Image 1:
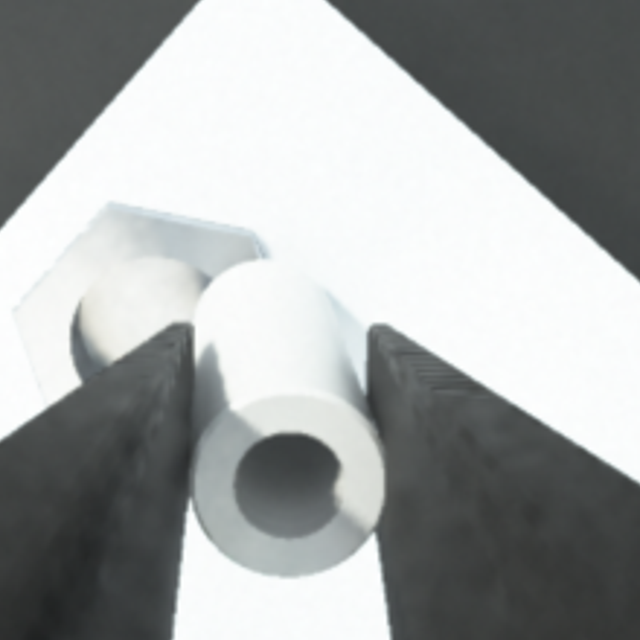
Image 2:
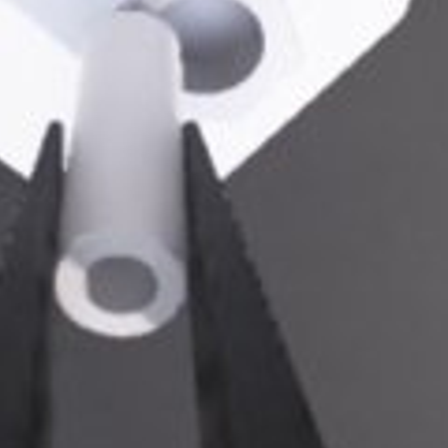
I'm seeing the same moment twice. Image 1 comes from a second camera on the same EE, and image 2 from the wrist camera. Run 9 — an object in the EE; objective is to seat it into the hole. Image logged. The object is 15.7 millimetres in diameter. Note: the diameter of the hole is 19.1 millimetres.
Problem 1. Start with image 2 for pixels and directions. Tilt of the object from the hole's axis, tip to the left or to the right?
Right
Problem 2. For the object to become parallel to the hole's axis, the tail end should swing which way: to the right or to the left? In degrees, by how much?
Right, 1.7°
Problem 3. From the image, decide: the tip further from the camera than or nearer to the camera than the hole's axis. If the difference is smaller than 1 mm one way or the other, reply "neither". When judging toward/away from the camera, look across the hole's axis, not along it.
neither
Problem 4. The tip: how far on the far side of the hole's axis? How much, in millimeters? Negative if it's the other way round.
+0.5
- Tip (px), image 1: [264, 330]
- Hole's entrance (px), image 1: [155, 342]
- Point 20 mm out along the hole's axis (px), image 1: [142, 395]
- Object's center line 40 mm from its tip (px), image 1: [284, 451]
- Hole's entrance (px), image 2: [205, 44]
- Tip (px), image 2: [130, 53]
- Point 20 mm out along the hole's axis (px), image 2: [216, 121]
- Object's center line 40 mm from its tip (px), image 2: [122, 234]
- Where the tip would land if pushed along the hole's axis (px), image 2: [130, 52]
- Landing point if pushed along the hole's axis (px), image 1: [264, 329]
